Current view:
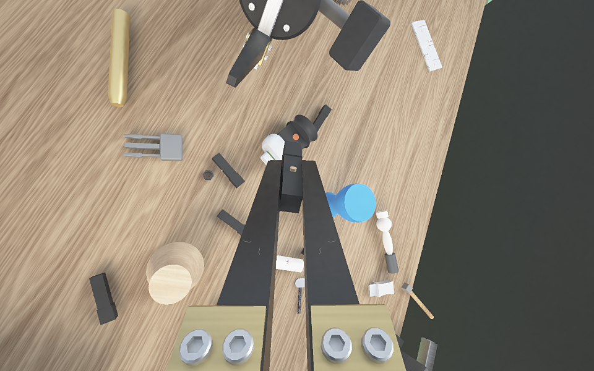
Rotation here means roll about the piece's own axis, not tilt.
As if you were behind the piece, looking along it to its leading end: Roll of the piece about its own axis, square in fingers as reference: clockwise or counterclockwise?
Clockwise
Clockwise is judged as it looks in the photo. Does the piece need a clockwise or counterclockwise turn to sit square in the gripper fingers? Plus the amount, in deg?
Counterclockwise, 10 degrees
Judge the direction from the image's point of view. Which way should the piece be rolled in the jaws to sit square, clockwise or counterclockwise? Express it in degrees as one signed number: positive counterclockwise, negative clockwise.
10
